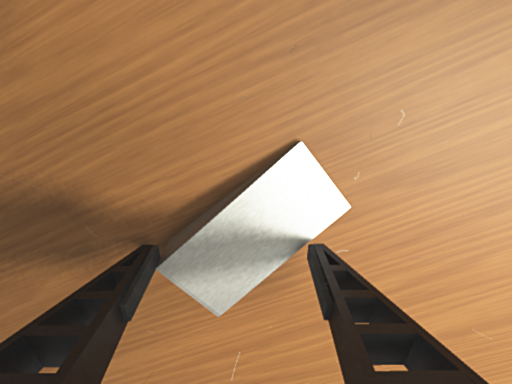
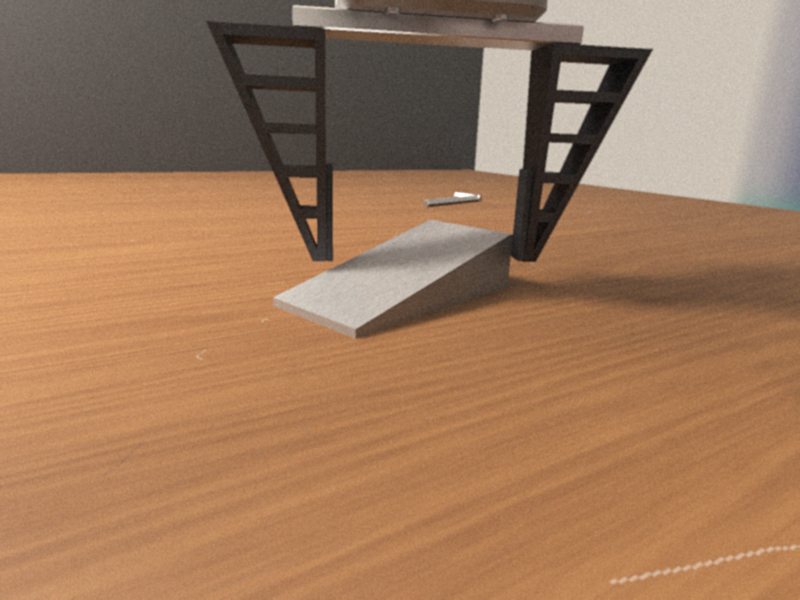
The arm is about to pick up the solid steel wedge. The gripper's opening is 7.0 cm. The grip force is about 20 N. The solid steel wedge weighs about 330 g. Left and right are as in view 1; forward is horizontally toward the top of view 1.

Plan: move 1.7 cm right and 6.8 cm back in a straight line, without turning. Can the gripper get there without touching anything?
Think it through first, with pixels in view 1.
Path of the gripper's tip: [233, 251] to [266, 342]
Height above the table: 1.2 cm to 1.2 cm
After 0.3 cm, a finger hits the solid steel wedge at [155, 269].
Answer: No
